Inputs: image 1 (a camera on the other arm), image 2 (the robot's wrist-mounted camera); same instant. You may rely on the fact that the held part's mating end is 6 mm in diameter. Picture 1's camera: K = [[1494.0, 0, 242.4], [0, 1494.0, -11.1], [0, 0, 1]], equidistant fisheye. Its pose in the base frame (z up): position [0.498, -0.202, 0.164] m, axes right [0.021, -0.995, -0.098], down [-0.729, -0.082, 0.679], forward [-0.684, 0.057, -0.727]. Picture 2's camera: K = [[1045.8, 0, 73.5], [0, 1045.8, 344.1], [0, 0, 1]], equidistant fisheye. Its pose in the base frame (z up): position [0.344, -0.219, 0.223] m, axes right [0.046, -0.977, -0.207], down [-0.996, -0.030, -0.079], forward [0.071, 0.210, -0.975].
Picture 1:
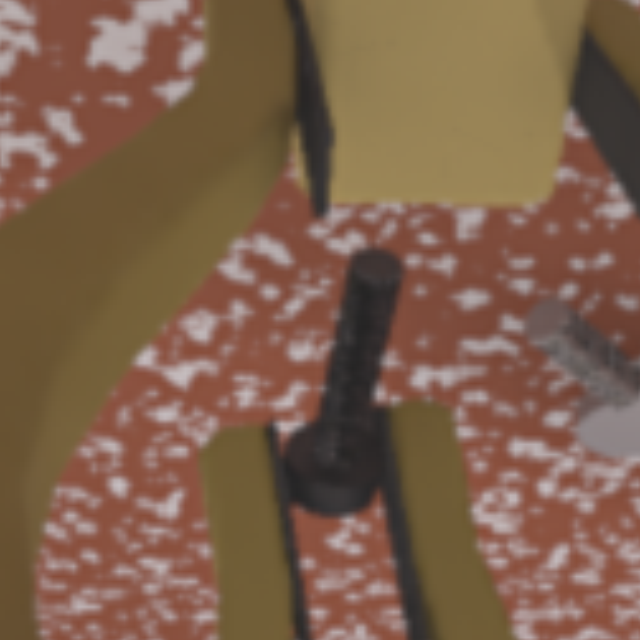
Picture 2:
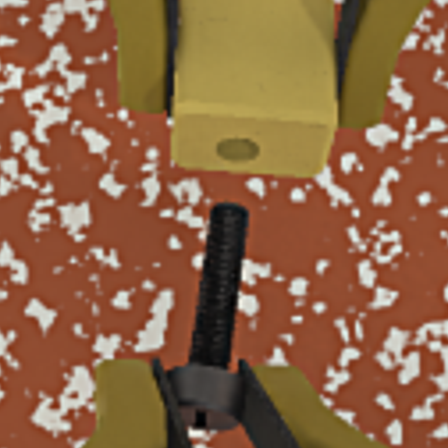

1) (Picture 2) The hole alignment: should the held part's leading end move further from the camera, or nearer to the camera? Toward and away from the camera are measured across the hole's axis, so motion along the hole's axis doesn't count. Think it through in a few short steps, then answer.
Picture 2: tip at (230, 211), hole at (237, 150)
Picture 1: tip at (377, 262), hole at (395, 154)
Let g be the gap along the axis, d the offset away from picture 2's camera, and s the offset to the right in picture 2
s ≈ -0.8 mm
In picture 2 it looks 9.0 mm out along the axis: 0.84 g + 0.55 d = 9.0
In picture 1 it looks 11.2 mm out along the axis: 0.86 g - 0.51 d - 0.07 s = 11.2
Solving: g = 11.9 mm, d = -1.8 mm
So: further
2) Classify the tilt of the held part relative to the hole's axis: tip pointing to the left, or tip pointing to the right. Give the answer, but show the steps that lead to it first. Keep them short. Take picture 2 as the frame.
Tip at (230, 211)
30 mm back along its center line: (202, 403)
If it were straight, that would be at (219, 404)
The difference has a component of 16.5 px to the left
At about 7.38 px/mm, that's 16.5 / 7.38 = 2.2 mm
Its back end leans asin(2.2 / 30) = 4° that way, so its tip points to the right
So: right
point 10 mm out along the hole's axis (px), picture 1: (385, 237)
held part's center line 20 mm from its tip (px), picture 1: (345, 408)
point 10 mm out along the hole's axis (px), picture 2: (235, 206)
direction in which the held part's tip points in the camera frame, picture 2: [0.18, -0.92, 0.35]
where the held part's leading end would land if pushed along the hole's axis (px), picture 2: (233, 143)
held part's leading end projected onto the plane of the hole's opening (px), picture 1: (389, 163)
